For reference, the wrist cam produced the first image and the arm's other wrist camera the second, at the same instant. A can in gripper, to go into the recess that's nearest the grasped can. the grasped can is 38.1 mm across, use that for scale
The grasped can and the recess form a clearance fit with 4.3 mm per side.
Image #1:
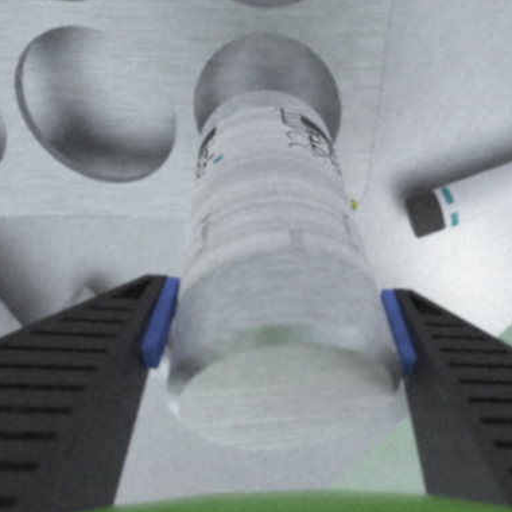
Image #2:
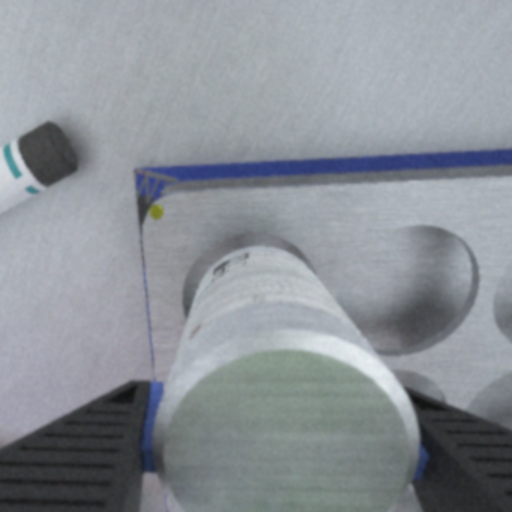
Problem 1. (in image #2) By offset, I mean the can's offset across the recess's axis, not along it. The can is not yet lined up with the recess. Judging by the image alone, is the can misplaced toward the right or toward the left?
Toward the right
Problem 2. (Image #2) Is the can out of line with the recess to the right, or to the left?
right
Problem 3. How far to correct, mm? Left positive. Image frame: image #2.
1.7 mm
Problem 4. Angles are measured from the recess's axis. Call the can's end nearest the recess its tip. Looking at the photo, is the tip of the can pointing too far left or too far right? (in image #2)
It's pointing too far right.
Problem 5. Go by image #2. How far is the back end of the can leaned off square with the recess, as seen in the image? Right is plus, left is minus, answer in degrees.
-2°
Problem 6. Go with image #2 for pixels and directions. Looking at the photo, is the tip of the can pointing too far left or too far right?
It's pointing too far right.
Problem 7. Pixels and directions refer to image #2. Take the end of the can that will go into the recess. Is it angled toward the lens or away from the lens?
Away from the lens
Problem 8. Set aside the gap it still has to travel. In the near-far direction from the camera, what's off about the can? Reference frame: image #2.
It's too near the camera.
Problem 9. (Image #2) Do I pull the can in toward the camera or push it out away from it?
Push it out away from the camera, 4.6 mm.
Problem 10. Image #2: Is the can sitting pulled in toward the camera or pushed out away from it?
Pulled in toward the camera, 4.6 mm.
